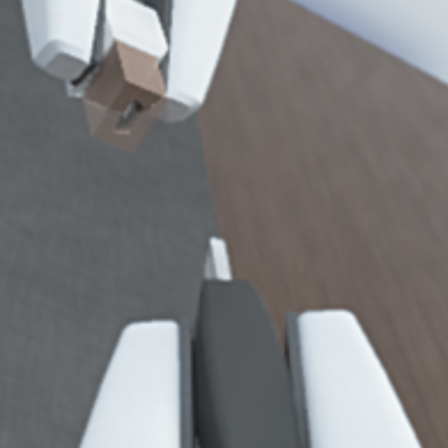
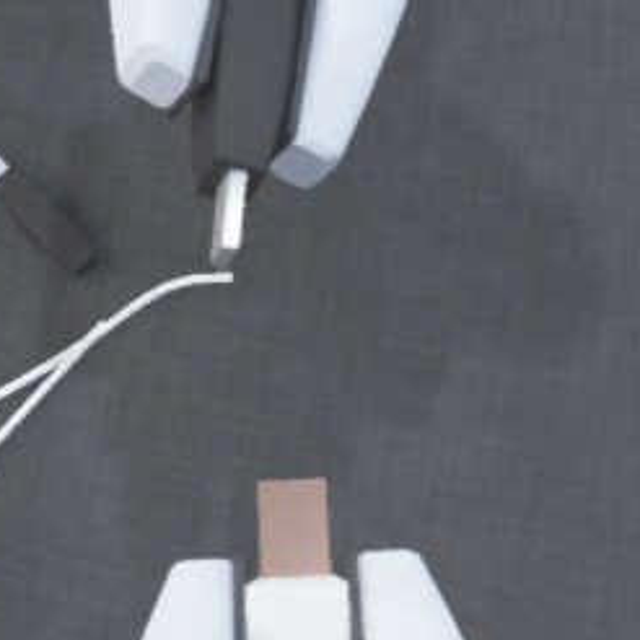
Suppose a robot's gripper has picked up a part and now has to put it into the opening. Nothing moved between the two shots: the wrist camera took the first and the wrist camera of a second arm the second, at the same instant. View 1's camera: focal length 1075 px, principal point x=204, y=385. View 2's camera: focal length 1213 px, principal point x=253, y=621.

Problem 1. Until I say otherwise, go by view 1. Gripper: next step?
Tilt the part's tail end 4.5° to the right and 4.7° further from the camera, pivoting on its tip. Twist it 23.9° clockwise, as seen from its tail end. Move the part 6 mm to the left and 3 mm nearer to the camera. Then guide it straight in.
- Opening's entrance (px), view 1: x=129, y=118
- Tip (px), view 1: x=214, y=254
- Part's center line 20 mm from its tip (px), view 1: x=233, y=360
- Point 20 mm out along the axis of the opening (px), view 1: x=153, y=205
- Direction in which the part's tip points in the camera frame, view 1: [-0.11, -0.71, 0.70]
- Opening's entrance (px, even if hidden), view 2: x=292, y=498
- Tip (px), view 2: x=223, y=257
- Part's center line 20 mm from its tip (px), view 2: x=238, y=107
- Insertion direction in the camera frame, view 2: [0.03, 0.96, -0.27]
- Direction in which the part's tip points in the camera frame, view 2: [-0.08, 0.96, -0.26]
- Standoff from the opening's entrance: 29 mm
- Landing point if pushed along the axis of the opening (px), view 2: x=230, y=495
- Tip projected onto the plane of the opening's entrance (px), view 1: x=173, y=123
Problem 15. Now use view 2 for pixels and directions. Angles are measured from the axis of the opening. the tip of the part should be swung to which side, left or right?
right
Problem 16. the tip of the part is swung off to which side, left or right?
left
